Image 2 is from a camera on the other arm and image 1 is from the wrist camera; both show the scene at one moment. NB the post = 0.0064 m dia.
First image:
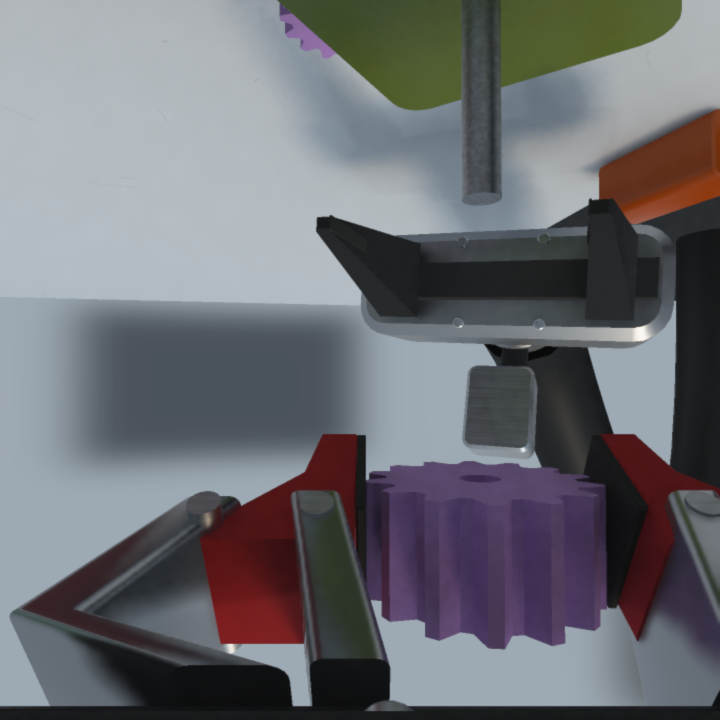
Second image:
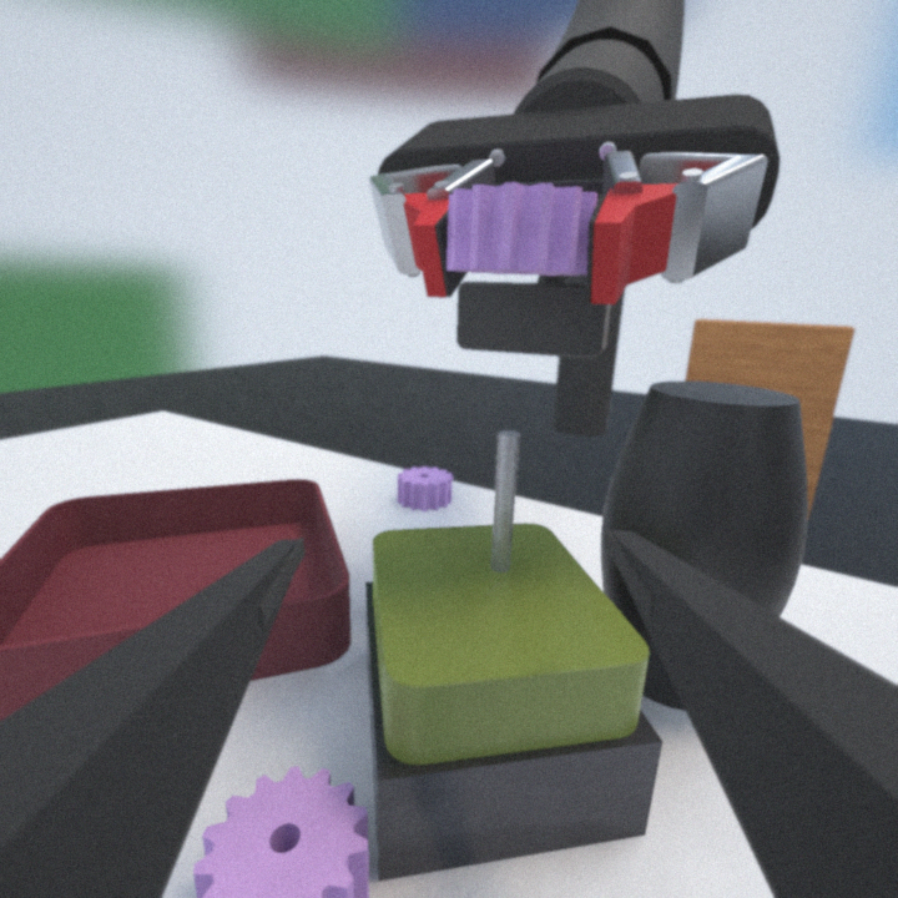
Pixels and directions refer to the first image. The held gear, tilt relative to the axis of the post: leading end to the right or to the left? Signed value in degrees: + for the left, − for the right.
0

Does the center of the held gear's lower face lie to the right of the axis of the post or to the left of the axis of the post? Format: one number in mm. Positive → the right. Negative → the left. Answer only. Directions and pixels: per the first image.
-0.5

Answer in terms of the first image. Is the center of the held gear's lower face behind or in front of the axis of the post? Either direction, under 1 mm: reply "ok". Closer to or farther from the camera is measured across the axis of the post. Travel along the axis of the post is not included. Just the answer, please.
behind

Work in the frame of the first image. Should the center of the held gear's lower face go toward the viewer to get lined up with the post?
yes
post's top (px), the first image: [481, 199]
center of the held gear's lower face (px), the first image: [479, 478]
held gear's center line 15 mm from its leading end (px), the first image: [480, 567]
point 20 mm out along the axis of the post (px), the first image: [482, 320]
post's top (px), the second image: [509, 433]
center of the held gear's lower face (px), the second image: [517, 272]
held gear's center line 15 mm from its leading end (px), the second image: [521, 213]
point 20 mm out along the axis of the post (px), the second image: [513, 367]
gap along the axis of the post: 46.5 mm
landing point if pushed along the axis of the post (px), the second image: [506, 435]
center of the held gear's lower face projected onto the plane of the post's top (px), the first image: [478, 205]

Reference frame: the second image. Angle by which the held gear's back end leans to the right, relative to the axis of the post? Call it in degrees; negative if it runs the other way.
0
